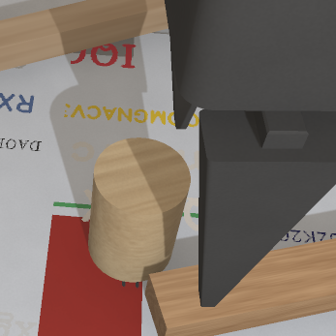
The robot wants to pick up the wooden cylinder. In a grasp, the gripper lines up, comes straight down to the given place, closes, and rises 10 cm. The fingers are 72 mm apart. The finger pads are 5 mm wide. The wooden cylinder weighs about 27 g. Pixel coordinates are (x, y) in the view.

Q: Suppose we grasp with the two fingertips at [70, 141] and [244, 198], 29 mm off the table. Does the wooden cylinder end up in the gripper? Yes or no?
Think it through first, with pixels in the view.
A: Way in: clear.
The fingers overlap it by 18 mm from their tips.
They meet a corner or a slope.
That's too steep for friction to hold.
Answer: No
